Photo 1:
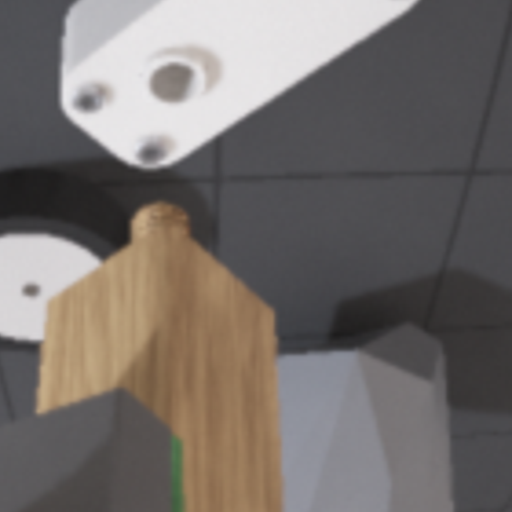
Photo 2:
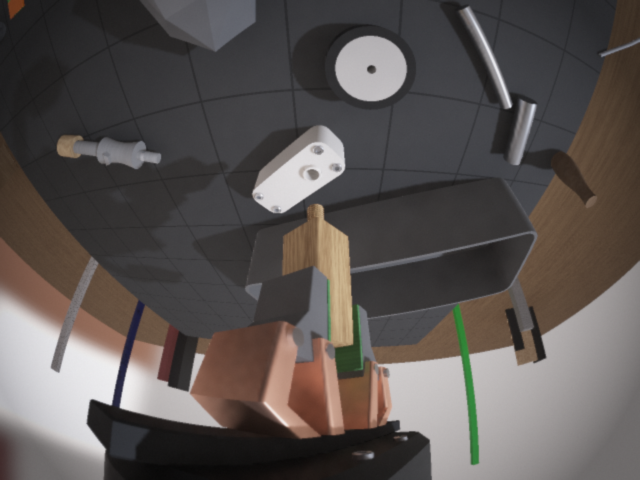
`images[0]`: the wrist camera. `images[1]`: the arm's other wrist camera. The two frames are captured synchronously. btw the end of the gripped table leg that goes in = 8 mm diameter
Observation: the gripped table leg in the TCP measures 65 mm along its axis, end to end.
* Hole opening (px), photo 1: (174,83)
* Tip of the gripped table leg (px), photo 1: (161,223)
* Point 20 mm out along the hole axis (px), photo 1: (181,165)
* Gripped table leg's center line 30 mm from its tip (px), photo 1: (159,390)
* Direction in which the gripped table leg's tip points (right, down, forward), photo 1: [0.02, -0.71, 0.70]
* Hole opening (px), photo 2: (312,174)
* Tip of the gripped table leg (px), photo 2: (315,208)
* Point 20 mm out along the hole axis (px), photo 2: (310,197)
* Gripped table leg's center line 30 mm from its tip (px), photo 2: (316,262)
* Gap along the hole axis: 29.9 mm
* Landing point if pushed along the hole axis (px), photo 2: (317,172)
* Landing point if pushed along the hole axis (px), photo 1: (154,93)

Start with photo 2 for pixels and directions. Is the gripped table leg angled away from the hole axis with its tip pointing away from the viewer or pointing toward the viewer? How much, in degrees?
Toward, 4 degrees

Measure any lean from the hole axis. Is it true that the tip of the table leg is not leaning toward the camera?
No

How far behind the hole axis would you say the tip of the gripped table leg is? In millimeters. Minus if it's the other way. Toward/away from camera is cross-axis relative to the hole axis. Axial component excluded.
-2.1

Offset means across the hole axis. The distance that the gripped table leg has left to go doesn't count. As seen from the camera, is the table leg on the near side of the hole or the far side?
near

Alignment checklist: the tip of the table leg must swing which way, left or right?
right

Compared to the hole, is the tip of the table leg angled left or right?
Left.

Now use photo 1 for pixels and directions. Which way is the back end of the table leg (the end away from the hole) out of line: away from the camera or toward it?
Toward it

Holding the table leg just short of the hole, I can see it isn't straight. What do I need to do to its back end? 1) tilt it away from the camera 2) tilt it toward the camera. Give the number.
1
